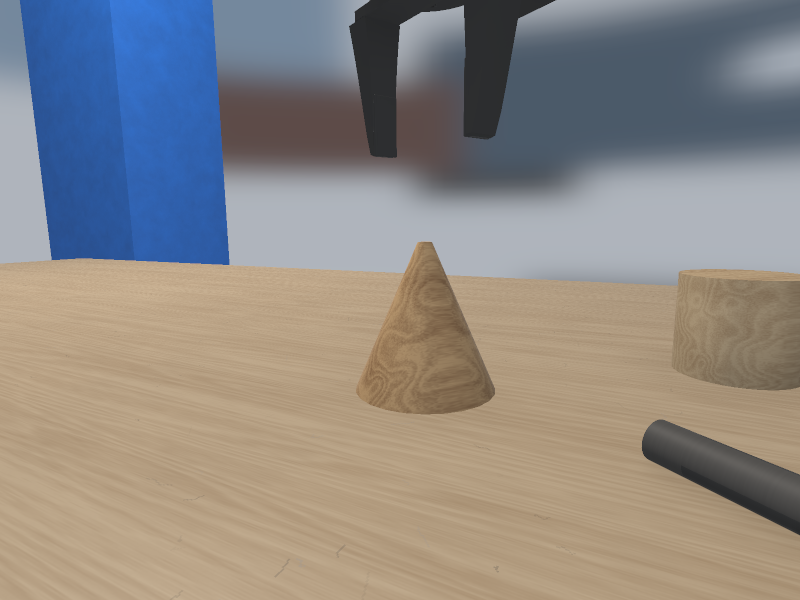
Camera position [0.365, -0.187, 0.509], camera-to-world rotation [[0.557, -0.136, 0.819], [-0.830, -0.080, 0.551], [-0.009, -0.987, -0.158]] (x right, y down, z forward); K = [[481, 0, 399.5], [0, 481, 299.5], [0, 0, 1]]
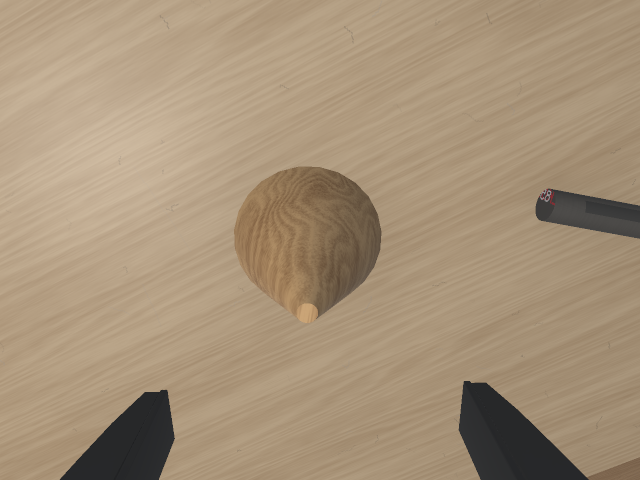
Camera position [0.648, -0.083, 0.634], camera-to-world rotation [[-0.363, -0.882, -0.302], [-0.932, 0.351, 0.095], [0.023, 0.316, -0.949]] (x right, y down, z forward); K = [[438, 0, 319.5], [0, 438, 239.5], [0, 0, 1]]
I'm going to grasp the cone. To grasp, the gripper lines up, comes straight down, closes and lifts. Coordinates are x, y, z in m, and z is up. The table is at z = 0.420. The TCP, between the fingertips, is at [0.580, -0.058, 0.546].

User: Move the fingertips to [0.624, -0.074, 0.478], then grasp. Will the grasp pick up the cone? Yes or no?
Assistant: No

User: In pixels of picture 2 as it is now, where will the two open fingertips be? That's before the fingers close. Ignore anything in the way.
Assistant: [212, 173] and [408, 169]

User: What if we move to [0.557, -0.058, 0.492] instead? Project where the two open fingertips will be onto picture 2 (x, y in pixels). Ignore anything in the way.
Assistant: [243, 361] and [429, 355]

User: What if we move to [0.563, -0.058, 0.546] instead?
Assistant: [203, 465] and [478, 456]
